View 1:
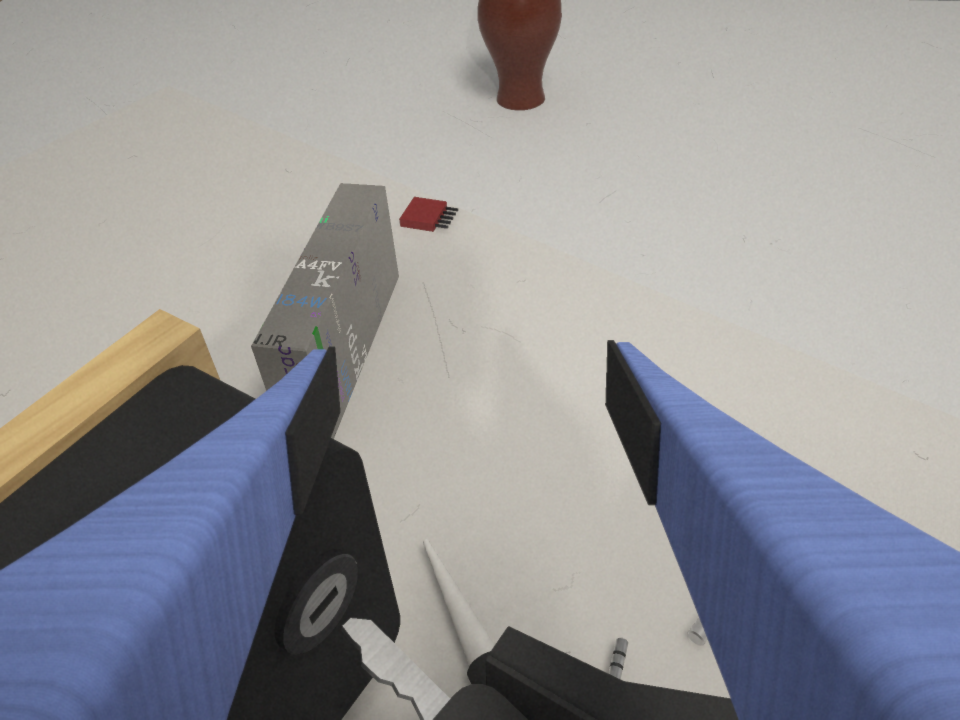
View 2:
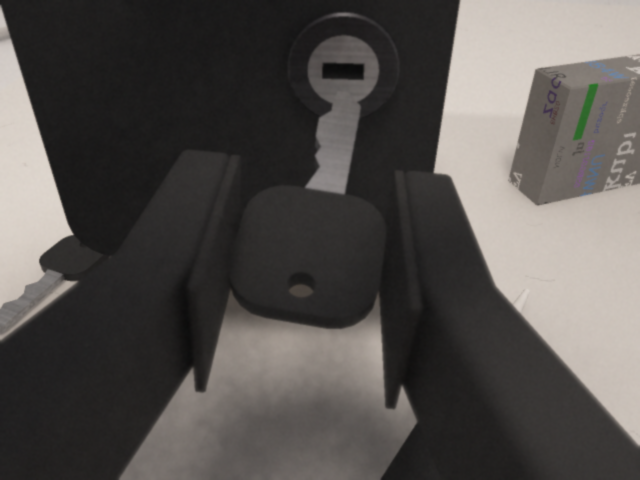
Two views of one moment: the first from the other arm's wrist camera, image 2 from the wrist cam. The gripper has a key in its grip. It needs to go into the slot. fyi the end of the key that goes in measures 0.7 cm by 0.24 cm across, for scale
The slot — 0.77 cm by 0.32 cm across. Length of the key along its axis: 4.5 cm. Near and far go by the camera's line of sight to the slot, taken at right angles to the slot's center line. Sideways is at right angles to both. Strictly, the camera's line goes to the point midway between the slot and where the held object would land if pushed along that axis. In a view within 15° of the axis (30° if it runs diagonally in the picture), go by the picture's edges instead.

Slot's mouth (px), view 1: (323, 605)
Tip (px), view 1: (345, 624)
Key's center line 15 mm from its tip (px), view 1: (402, 681)
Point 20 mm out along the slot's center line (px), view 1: (408, 658)
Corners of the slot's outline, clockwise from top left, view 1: (335, 585), (338, 593), (312, 625), (308, 617)
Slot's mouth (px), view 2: (343, 71)
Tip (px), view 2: (342, 97)
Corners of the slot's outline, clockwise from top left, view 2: (322, 62), (364, 63), (363, 80), (322, 78)
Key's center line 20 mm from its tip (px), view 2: (324, 180)
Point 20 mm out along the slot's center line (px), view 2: (341, 119)
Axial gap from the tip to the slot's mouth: 0.0047 m
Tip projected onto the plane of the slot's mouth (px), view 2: (343, 86)
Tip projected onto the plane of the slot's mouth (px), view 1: (327, 612)
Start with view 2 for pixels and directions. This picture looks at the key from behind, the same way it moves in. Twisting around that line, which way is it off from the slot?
Clockwise.
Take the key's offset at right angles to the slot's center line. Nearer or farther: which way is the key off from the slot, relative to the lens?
Farther
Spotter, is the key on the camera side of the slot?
No
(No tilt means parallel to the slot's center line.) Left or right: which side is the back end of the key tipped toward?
Left
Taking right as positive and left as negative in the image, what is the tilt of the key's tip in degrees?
7°
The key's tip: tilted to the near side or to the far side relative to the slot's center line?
Near side
